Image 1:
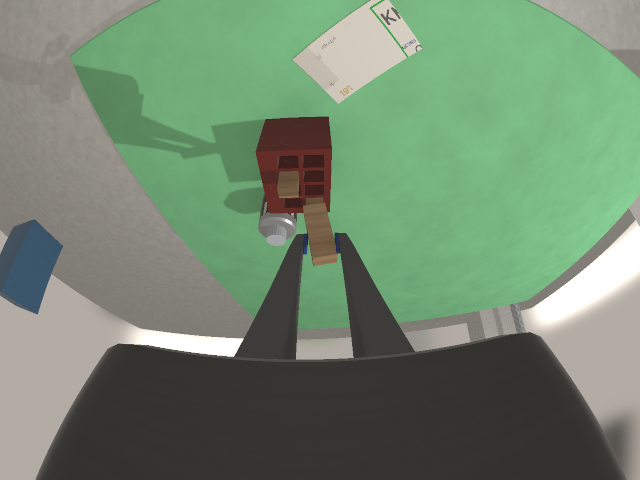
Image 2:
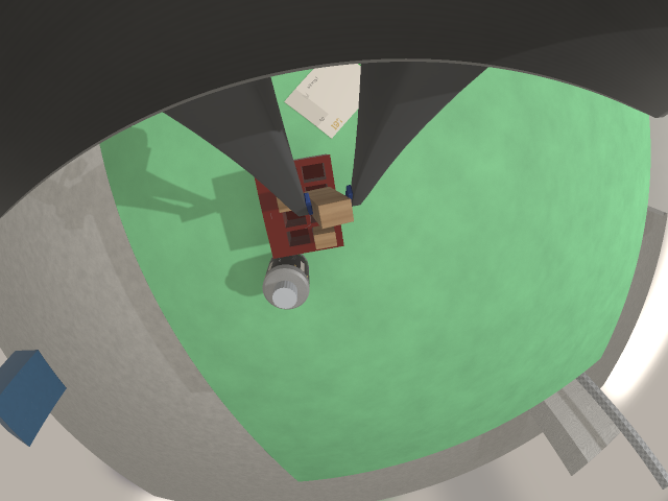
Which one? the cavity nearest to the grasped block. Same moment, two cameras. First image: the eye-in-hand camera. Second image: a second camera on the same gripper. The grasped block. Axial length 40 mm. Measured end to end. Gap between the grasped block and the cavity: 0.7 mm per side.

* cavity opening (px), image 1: (314, 176)
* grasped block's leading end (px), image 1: (314, 208)
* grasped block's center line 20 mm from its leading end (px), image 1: (319, 233)
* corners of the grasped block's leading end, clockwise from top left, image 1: (302, 205), (324, 202), (324, 212), (303, 215)
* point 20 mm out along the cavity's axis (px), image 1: (314, 194)
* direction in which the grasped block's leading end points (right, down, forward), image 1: [-0.18, -0.83, 0.54]
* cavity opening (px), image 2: (317, 193)
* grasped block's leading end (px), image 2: (318, 197)
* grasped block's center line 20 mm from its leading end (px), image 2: (326, 204)
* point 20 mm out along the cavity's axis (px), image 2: (318, 198)
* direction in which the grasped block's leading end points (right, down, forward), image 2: [-0.25, -0.36, 0.90]
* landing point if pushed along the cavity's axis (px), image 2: (316, 189)
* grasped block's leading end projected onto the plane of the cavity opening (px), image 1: (313, 173)
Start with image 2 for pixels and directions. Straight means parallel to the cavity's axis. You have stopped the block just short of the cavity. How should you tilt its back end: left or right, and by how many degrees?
Left, 9°
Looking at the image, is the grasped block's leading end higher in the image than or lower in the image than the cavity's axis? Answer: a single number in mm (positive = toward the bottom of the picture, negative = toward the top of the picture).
-3.2
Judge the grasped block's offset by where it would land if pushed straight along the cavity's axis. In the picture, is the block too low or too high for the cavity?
It's too high in the picture.
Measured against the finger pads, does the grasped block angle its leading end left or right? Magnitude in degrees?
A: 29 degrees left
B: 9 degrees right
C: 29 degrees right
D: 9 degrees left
D
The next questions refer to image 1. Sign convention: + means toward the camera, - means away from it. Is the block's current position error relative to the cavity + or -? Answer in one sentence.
The error is +.
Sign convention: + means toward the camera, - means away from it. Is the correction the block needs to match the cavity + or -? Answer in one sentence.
The correction is -.
